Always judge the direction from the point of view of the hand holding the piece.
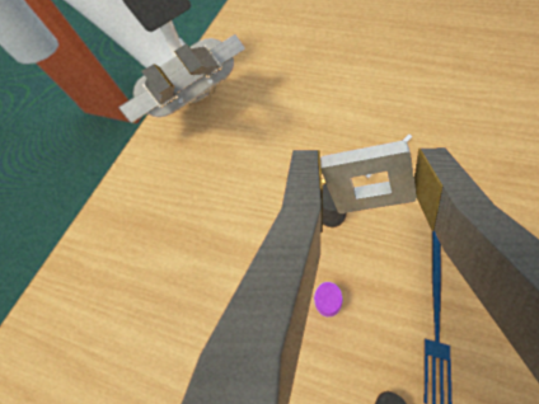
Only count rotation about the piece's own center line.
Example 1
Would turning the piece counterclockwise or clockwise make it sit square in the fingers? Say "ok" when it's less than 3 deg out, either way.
clockwise
